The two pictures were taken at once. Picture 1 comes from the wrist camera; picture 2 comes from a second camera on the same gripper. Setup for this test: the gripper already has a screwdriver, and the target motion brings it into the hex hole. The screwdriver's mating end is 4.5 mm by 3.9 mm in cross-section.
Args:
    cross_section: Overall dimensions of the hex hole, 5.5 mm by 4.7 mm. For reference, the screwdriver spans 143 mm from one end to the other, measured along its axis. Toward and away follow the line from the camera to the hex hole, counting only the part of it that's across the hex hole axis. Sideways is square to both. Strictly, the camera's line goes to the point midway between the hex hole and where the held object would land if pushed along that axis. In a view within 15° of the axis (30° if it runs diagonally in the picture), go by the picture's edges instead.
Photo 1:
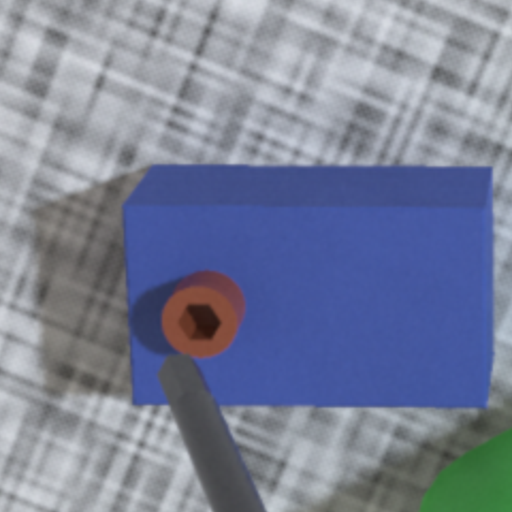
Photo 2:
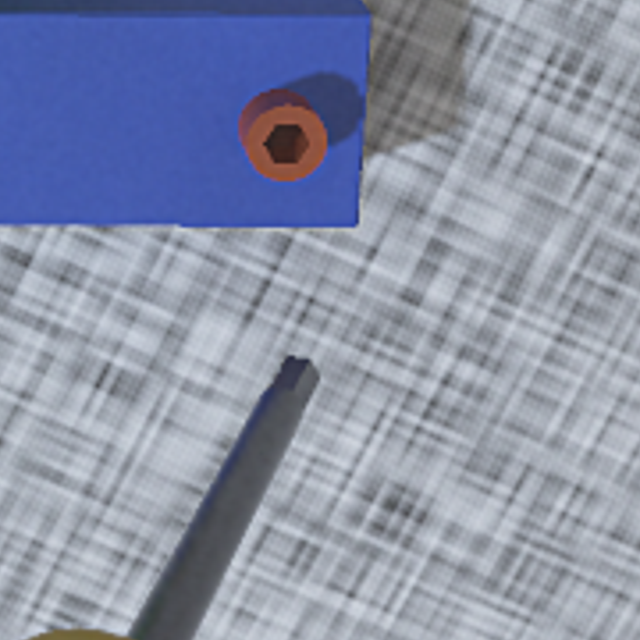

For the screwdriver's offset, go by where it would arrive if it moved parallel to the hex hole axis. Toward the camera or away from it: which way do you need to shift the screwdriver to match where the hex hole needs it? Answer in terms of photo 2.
Toward
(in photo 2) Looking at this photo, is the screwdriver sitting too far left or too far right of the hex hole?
It's sitting too far left.
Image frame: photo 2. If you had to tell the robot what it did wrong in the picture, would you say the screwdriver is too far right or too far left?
I'd say it's too far left.
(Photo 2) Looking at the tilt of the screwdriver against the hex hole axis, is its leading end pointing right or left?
Right
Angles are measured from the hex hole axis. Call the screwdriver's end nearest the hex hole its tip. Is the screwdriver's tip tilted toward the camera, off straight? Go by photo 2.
No.
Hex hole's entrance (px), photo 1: [199, 322]
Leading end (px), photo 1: [178, 371]
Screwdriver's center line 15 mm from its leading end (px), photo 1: [204, 432]
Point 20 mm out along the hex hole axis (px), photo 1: [168, 380]
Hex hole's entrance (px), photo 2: [286, 143]
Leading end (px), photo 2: [298, 374]
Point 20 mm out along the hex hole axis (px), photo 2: [319, 203]
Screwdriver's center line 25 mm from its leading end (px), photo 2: [249, 467]
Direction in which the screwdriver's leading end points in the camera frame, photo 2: [0.37, -0.19, 0.91]
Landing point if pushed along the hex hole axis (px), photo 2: [232, 222]
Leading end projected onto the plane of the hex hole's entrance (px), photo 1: [243, 247]
